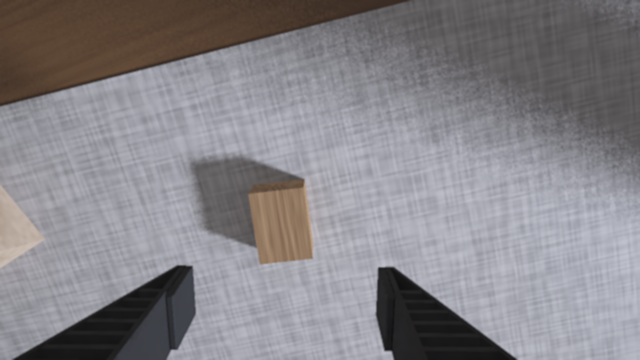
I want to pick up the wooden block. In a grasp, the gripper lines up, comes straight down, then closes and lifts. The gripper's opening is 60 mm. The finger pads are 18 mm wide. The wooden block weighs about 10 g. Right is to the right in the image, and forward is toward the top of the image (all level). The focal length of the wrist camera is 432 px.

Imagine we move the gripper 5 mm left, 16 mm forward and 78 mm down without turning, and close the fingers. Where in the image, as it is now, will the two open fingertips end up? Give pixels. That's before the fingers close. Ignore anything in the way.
(225, 183) and (346, 185)

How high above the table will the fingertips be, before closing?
6 mm

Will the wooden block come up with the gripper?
Yes

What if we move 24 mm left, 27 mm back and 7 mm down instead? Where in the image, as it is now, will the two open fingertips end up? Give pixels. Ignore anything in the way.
(138, 348) and (304, 349)

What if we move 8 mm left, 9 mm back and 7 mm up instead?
(167, 325) and (354, 326)

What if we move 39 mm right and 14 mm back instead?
(313, 328) and (490, 329)

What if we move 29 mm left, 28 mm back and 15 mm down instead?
(135, 338) and (293, 339)

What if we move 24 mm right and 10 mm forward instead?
(266, 261) and (451, 263)

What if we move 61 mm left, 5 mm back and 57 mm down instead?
(97, 239) and (228, 240)

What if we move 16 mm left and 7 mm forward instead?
(143, 269) and (327, 270)
